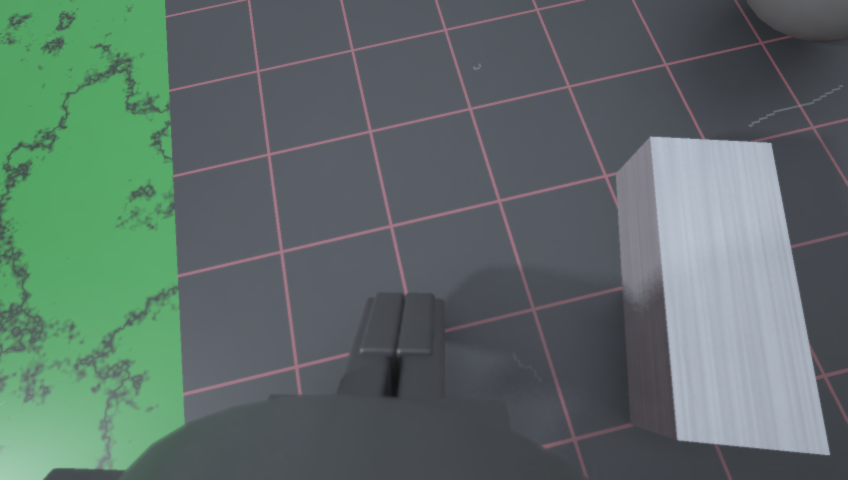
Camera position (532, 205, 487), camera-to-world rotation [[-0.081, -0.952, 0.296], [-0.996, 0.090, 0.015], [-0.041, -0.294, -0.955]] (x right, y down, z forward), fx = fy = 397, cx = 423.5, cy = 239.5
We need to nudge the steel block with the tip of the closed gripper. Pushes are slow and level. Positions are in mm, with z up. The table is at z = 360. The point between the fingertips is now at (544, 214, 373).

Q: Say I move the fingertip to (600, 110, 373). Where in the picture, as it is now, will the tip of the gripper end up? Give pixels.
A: (715, 116)

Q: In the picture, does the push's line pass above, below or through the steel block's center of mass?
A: Above it

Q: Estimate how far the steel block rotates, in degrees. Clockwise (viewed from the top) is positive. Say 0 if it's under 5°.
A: 37
